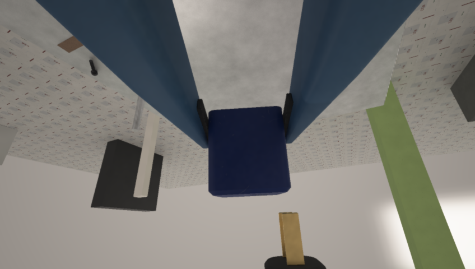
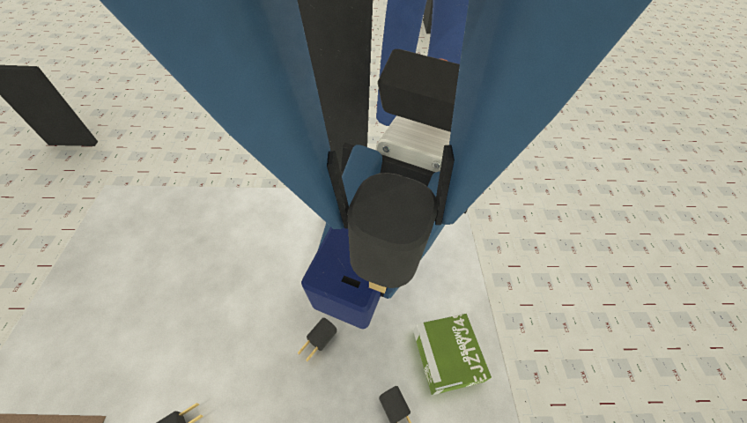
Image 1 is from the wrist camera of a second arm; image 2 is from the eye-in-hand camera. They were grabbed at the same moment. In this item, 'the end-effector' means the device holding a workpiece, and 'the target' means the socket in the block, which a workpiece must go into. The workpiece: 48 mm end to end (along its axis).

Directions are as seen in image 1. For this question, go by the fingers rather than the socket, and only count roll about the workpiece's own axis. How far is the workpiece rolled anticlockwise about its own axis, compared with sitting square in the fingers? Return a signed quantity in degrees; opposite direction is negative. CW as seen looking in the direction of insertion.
-21
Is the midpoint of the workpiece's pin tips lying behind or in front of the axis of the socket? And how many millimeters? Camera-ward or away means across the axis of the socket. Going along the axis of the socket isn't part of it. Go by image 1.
2.4 mm behind
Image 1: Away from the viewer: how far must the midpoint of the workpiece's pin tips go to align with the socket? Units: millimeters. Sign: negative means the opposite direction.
-2.4
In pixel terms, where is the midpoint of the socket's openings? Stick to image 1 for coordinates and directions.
[259, 194]
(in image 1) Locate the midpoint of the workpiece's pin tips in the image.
[287, 212]
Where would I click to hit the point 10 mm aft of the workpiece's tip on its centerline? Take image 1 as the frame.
[290, 238]
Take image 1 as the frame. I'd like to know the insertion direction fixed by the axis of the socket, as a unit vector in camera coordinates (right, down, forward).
[-0.05, -0.95, 0.30]
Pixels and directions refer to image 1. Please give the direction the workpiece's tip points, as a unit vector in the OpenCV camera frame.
[-0.04, -0.94, 0.33]
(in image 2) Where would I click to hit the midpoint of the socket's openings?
[357, 268]
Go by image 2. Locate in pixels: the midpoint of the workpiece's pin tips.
[382, 274]
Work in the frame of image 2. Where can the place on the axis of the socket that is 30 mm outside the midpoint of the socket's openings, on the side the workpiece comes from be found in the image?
[355, 235]
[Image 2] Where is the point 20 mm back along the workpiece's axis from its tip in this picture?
[386, 251]
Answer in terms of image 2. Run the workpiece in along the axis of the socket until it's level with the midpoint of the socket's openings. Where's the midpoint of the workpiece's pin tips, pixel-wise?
[381, 280]
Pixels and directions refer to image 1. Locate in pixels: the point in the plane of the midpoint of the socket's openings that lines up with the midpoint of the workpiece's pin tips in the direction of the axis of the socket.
[285, 193]
